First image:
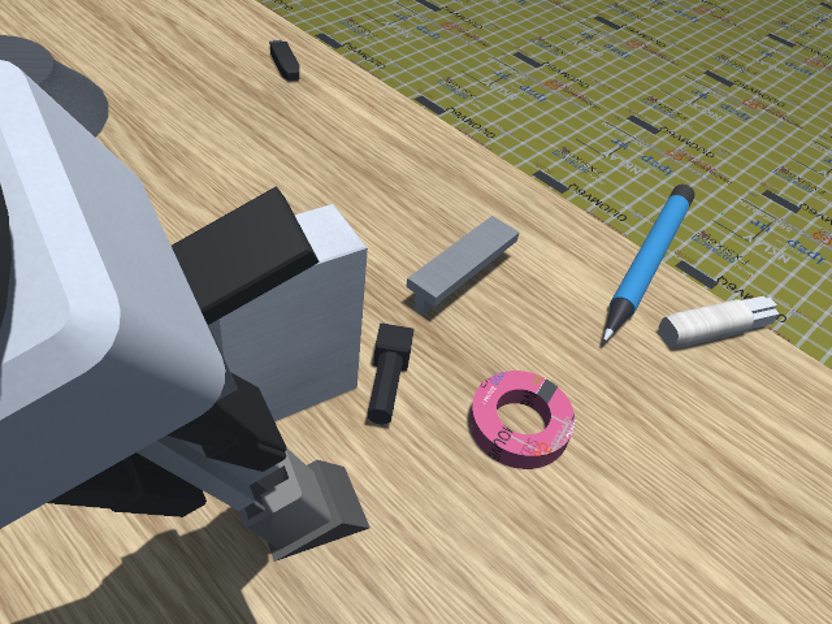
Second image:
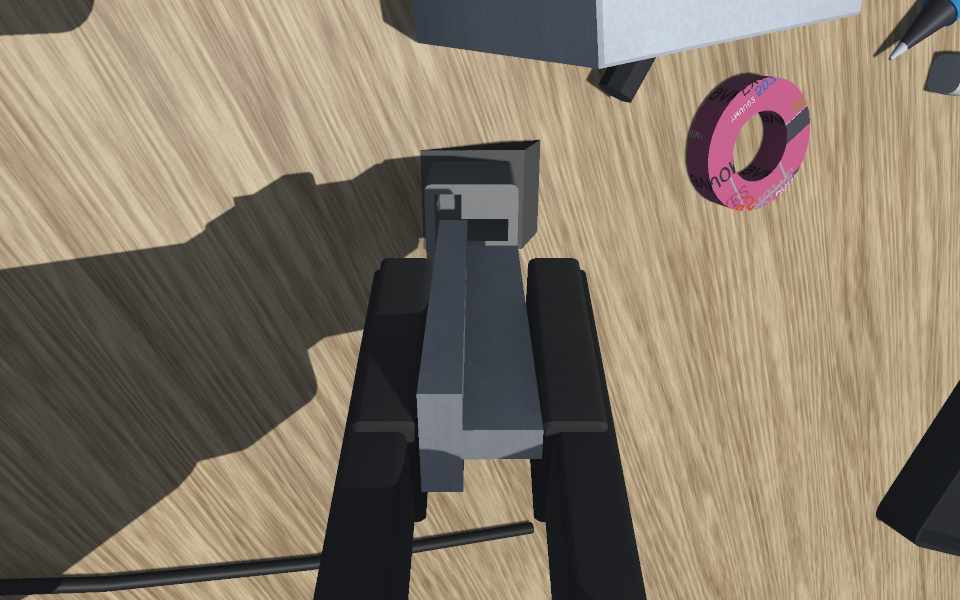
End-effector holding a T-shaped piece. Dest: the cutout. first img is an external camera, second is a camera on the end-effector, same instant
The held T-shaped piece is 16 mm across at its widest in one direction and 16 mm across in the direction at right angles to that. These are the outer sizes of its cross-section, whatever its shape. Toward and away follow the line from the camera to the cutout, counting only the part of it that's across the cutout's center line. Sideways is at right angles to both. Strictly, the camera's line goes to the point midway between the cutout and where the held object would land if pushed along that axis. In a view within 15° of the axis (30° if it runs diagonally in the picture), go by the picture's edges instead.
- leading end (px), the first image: (253, 474)
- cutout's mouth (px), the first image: (264, 484)
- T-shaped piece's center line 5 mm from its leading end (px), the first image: (246, 469)
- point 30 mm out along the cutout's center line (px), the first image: (216, 448)
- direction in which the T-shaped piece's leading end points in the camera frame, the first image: [0.26, 0.48, 0.84]
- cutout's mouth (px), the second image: (471, 230)
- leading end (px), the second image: (479, 256)
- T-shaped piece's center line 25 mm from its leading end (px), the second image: (479, 313)
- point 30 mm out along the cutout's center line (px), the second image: (470, 280)
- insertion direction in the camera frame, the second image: [0.00, -0.40, 0.92]
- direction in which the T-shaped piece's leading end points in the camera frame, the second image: [-0.01, -0.46, 0.89]
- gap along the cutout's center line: 11 mm
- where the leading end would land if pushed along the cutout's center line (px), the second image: (479, 238)
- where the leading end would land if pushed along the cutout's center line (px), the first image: (270, 487)

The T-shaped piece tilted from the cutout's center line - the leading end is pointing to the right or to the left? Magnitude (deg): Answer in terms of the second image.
0 degrees

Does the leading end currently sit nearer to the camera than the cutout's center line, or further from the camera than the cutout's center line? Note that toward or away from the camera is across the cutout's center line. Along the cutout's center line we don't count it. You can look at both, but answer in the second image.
further

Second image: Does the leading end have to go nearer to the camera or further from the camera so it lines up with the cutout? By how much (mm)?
2 mm nearer

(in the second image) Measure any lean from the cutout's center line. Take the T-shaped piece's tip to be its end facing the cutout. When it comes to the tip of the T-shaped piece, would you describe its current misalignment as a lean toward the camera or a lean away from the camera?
Toward
